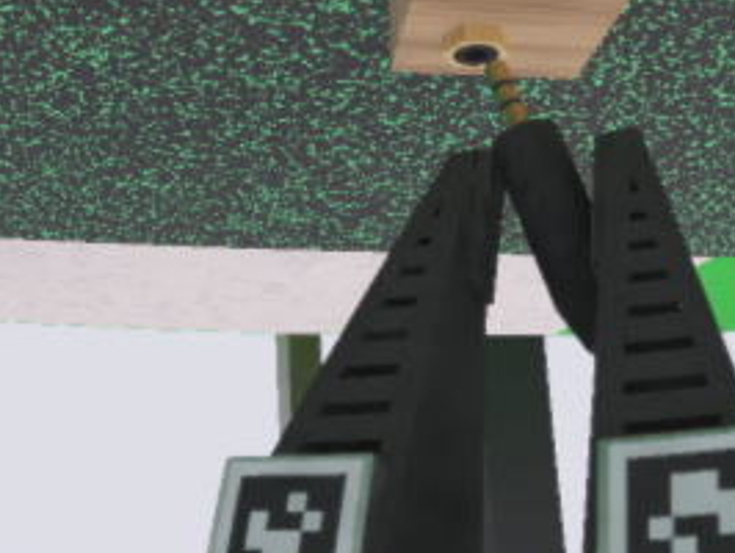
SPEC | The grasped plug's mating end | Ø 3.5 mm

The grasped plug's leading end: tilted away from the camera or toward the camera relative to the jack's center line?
Away
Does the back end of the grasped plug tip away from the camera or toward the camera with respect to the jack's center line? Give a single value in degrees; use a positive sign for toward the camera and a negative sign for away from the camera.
+10
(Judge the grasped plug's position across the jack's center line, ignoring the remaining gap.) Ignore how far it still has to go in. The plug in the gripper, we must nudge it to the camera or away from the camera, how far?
Away from the camera, 2 mm.
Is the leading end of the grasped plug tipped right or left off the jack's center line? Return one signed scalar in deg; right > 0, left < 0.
-15
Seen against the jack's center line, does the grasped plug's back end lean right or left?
Right
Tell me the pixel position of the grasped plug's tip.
[493, 64]
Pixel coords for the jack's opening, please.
[475, 55]
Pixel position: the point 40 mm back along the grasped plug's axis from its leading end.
[592, 300]
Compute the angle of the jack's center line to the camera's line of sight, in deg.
63°
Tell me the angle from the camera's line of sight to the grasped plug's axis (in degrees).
55°
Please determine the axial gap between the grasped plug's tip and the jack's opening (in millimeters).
3 mm
